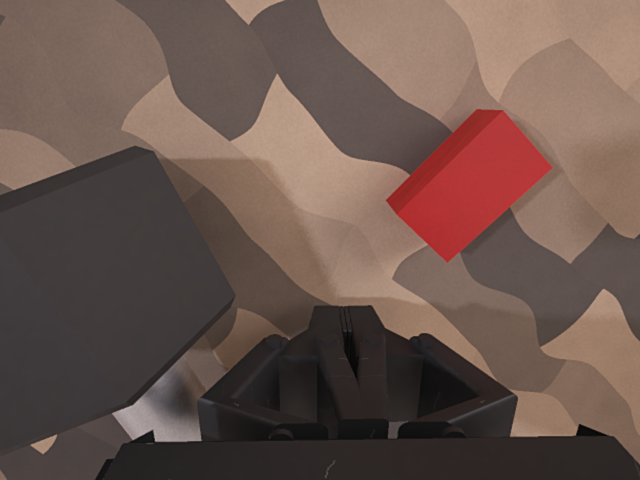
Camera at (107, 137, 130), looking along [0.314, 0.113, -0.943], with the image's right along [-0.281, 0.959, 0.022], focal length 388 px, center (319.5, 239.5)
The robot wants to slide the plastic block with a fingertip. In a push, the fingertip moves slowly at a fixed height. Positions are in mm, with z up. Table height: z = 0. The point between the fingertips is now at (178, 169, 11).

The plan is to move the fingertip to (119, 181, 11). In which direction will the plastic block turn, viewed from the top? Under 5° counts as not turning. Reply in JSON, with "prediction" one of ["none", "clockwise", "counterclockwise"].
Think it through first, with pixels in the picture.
The push goes from (342, 335) to (435, 185).
In the picture, it goes mostly up.
The center of mass is at (462, 185).
The push's line passes left of the center of mass.
Pushing up, left of the center of mass, turns it clockwise.
Answer: {"prediction": "clockwise"}
